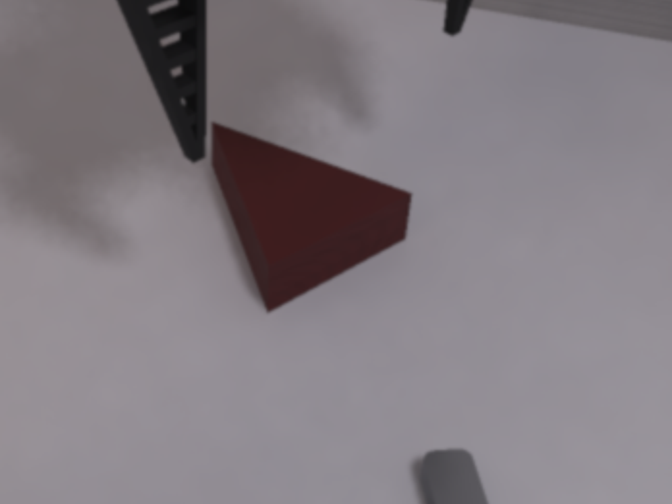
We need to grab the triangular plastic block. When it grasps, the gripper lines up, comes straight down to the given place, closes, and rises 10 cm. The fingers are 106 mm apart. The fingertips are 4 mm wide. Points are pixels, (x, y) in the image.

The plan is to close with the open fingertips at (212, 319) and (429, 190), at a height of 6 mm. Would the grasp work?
Yes
